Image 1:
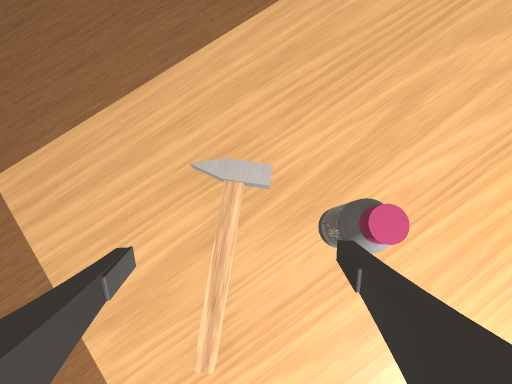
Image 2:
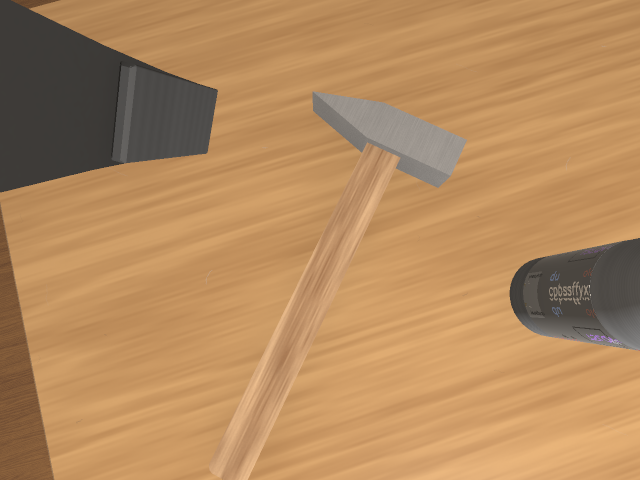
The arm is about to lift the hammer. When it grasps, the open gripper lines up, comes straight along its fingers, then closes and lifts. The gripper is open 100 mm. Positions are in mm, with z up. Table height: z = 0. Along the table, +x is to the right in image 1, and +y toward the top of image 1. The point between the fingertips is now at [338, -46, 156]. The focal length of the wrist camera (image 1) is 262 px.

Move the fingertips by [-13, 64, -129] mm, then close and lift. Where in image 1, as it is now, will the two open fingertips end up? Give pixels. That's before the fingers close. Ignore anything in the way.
[184, 181] and [282, 178]

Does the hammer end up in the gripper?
No
